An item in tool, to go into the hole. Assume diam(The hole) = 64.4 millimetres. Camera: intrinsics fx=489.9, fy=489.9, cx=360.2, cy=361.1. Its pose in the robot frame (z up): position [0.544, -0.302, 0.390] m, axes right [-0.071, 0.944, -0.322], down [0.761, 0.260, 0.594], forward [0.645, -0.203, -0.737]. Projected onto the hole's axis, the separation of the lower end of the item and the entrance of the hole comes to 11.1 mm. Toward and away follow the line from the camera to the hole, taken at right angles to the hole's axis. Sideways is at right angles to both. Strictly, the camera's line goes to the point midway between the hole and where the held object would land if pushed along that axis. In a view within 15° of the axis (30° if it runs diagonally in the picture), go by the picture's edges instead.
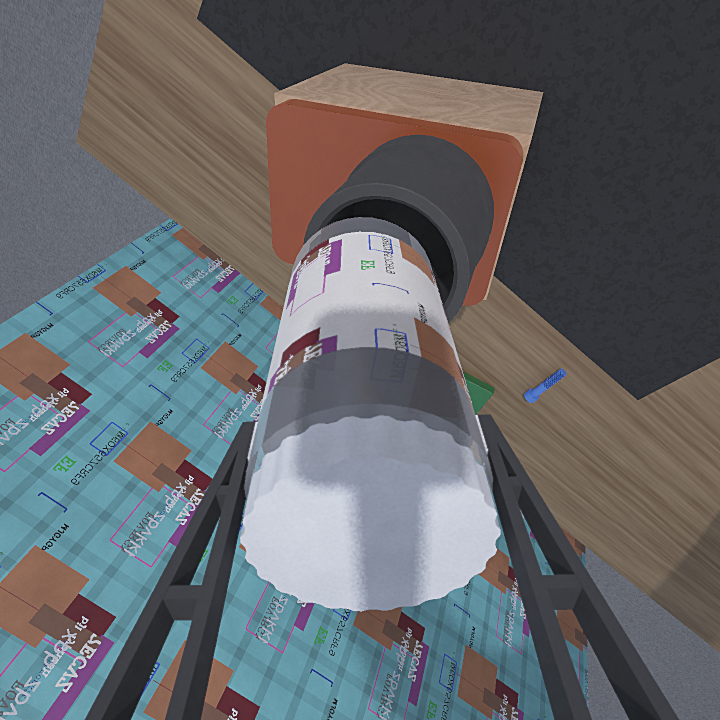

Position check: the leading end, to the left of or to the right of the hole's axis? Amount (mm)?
4.3 mm left
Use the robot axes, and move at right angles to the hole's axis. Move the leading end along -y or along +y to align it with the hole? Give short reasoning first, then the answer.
Move right ≈ 4.3 mm, along [0.40, 0.92, 0.00]
Move to the far side ≈ -4.5 mm, along [0.92, -0.40, 0.00]
y: 4.3 × 0.92 + -4.5 × -0.4 = 5.8 mm
So: +y
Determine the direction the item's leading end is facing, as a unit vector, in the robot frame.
[0.07, -0.33, -0.94]
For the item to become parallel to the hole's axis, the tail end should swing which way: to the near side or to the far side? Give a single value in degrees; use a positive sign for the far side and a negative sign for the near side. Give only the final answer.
12
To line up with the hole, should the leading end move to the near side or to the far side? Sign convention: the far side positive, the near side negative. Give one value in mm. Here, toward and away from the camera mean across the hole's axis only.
-4.5
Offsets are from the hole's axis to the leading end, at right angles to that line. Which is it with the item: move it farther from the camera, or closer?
Move it closer to the camera, 4.5 mm.
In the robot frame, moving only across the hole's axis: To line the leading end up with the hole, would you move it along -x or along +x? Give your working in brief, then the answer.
Move right ≈ 4.3 mm, along [0.40, 0.92, 0.00]
Move to the far side ≈ -4.5 mm, along [0.92, -0.40, 0.00]
x: 4.3 × 0.4 + -4.5 × 0.92 = -2.4 mm
So: -x
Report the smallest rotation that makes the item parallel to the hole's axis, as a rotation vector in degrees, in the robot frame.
[19, 4, 0]
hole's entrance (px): (382, 270)
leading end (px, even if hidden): (362, 284)
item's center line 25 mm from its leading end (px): (363, 313)
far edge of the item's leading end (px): (334, 333)
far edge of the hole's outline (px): (351, 317)
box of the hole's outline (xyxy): [317, 200, 452, 329]
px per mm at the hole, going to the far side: 1.9
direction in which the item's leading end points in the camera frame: [-0.01, -0.59, 0.81]
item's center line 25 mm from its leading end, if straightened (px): (342, 313)
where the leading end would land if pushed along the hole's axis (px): (369, 272)
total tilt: 20°
